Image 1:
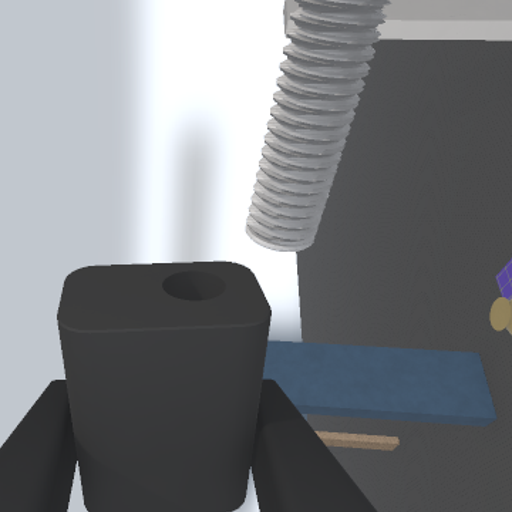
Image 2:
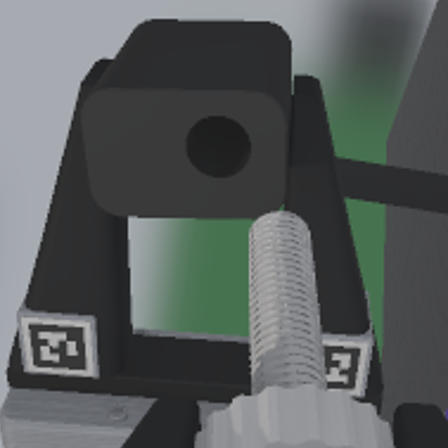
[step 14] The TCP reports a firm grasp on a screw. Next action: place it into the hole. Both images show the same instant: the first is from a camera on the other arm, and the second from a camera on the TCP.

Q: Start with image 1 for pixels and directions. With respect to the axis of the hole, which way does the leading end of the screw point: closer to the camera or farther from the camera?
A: farther

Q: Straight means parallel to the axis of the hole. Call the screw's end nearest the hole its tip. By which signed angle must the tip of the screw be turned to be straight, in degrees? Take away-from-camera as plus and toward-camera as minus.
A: -8°

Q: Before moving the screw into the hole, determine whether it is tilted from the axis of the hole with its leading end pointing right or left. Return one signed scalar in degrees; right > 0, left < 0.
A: -6

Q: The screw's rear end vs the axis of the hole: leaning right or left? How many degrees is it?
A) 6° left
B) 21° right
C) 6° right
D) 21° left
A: C

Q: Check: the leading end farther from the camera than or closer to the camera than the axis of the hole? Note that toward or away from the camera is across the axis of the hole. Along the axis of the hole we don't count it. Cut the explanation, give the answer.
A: closer

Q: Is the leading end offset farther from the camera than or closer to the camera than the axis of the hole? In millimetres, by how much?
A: closer, 7 mm
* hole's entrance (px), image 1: (193, 285)
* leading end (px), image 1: (278, 234)
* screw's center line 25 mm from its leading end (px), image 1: (334, 26)
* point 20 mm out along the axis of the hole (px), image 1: (198, 163)
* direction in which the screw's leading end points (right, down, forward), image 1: [-0.07, 0.74, 0.67]
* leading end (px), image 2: (279, 235)
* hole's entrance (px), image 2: (218, 147)
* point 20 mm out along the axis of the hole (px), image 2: (205, 200)
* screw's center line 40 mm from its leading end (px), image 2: (292, 430)
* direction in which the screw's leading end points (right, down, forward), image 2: [-0.05, -0.68, 0.73]
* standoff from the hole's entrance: 12 mm
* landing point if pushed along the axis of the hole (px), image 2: (281, 201)
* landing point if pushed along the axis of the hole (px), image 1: (268, 310)

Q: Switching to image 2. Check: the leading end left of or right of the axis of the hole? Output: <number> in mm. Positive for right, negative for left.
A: 12

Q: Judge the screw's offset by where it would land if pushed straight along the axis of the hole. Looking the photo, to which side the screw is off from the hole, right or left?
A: Right
